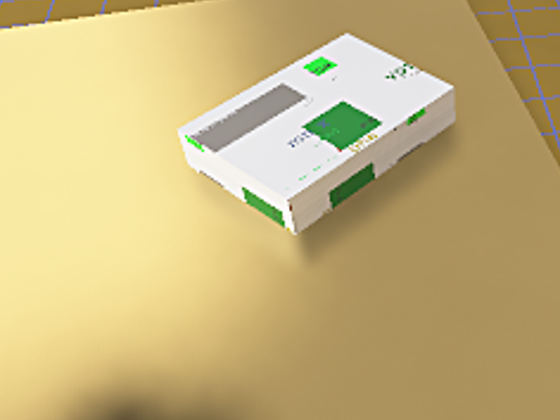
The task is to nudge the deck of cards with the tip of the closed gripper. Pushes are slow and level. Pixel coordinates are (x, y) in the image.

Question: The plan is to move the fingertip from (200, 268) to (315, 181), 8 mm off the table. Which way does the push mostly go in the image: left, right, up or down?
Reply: right

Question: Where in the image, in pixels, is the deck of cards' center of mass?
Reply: (323, 125)

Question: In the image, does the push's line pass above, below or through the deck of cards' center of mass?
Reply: Below it

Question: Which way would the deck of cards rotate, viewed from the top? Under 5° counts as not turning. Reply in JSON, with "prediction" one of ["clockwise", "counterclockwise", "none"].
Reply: {"prediction": "counterclockwise"}
